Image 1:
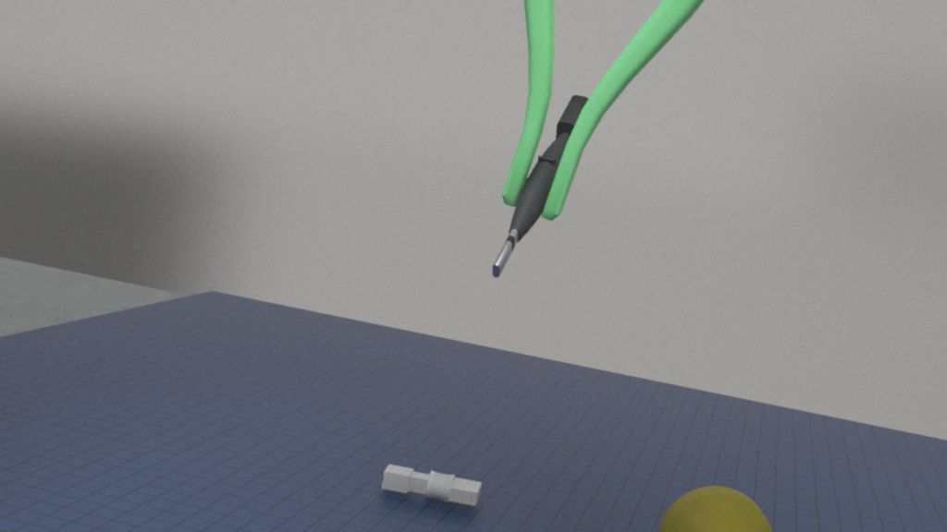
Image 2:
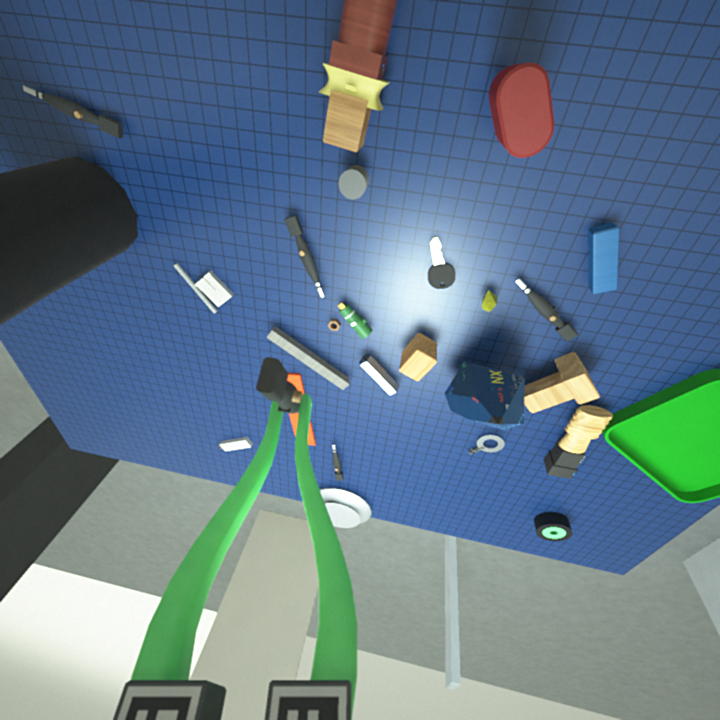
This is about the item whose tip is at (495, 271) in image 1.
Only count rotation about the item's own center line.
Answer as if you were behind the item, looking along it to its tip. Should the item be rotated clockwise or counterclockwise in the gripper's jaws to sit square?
Counterclockwise
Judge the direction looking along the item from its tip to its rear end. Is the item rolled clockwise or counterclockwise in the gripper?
Counterclockwise
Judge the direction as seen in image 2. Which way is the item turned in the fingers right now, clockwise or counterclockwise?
Clockwise
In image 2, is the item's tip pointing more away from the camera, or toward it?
Away
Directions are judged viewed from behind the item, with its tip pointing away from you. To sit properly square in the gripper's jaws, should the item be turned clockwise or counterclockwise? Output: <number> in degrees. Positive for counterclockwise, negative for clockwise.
10
